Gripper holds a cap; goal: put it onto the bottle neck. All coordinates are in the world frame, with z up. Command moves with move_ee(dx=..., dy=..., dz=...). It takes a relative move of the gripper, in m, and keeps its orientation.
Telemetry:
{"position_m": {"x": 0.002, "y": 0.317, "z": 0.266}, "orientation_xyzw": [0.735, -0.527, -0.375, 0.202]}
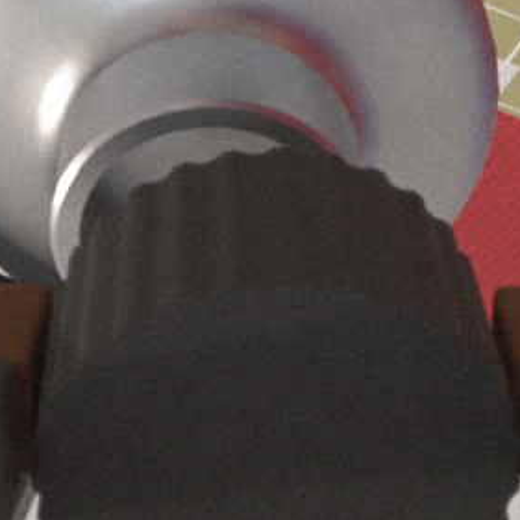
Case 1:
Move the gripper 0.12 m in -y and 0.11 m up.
move_ee(dx=0.000, dy=-0.120, dz=0.110)
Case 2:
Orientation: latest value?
[0.735, -0.527, -0.375, 0.202]
